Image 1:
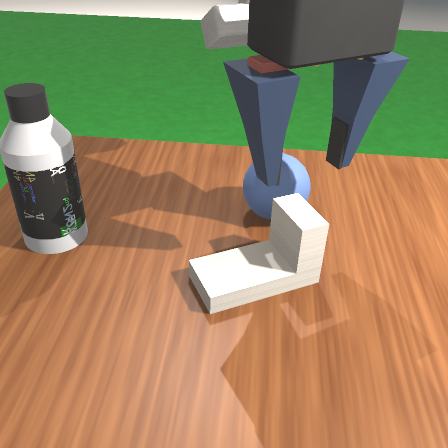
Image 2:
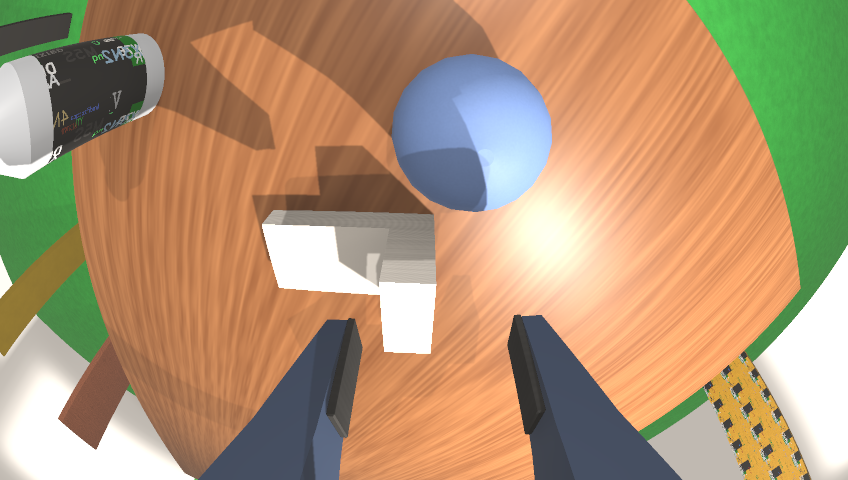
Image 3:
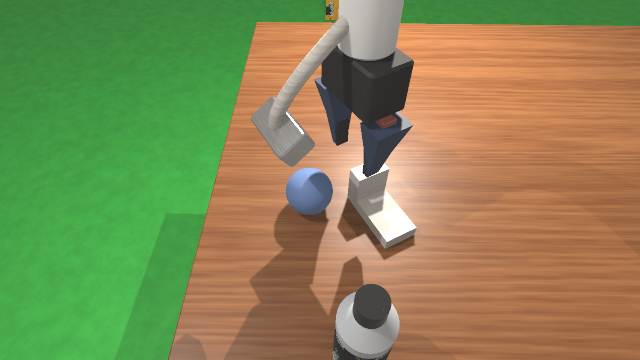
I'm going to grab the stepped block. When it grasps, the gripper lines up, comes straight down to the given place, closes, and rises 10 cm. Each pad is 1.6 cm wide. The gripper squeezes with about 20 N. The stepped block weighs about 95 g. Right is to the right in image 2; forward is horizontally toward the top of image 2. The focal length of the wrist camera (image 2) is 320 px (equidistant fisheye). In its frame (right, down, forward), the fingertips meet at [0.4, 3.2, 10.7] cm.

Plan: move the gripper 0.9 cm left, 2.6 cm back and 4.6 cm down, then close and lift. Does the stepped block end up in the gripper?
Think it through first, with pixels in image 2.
Open fingertips: [363, 298] and [467, 296]
Their height above the table: 3.2 cm
Way in: clear.
The fingers overlap it by 2.5 cm from their tips.
Width at the pads: 2.2 cm
Once gripped, the pads press on it head-on.
Weight: about 95 g
Center of mass: [369, 266], 2.3 cm horizontally from the middle of where it's gripped
The pads can hold that.
Answer: Yes.

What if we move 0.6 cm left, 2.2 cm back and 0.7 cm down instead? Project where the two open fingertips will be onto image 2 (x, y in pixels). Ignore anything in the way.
[355, 353] and [483, 352]

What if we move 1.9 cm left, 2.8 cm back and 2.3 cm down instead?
[335, 331] and [448, 332]

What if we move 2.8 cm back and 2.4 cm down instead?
[375, 332] and [489, 330]
